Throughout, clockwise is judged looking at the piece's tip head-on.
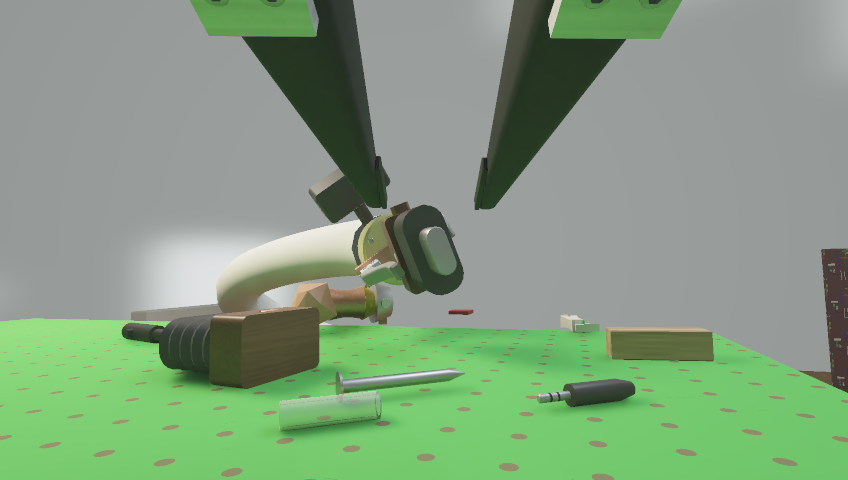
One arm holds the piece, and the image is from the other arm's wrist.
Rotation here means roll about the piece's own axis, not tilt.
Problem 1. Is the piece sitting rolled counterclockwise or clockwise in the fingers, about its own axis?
Clockwise
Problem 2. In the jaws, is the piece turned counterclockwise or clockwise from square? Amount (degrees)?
15° clockwise
